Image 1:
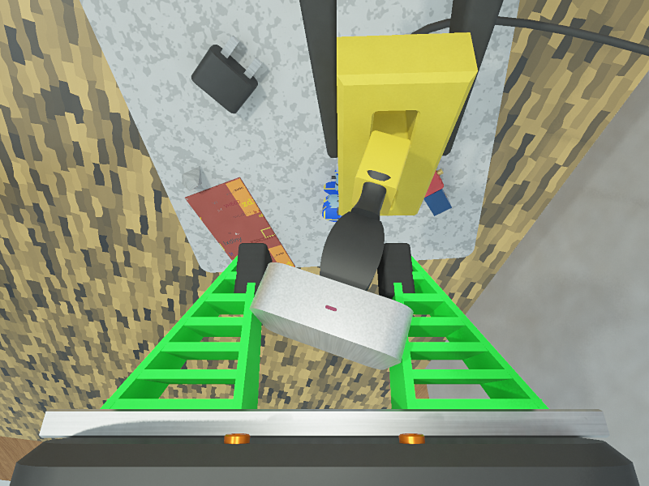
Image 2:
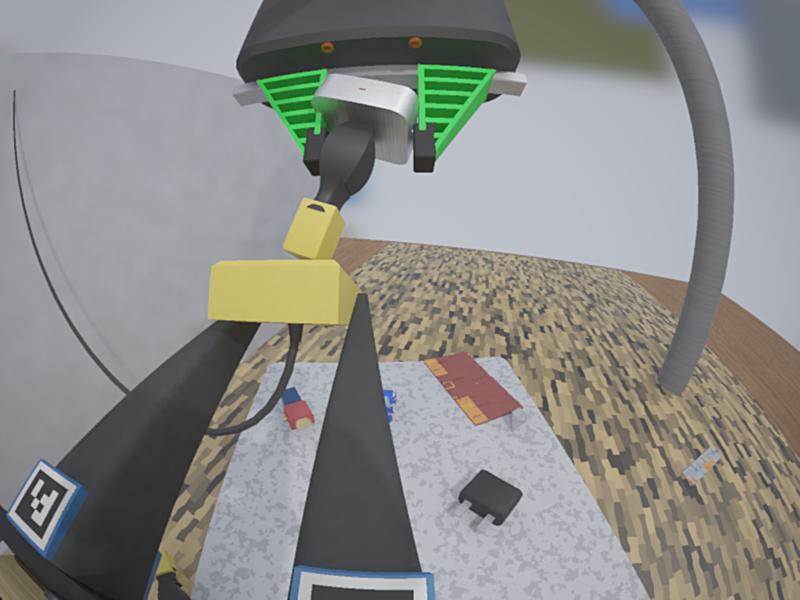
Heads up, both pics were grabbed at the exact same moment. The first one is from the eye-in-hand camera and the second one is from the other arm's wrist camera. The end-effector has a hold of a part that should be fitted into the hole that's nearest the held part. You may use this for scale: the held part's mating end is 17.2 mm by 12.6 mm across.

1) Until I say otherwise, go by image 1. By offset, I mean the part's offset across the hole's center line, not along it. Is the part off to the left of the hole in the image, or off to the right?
It's off to the left.
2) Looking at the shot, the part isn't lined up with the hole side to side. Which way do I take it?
Right
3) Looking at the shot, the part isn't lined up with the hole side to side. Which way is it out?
Left
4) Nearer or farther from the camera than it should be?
farther
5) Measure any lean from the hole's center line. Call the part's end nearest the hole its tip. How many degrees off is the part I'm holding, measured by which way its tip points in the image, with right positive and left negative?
18°
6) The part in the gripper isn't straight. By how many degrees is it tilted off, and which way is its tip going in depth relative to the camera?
4°, tip away from the camera
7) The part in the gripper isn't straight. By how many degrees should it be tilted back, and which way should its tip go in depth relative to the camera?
4°, tip toward the camera
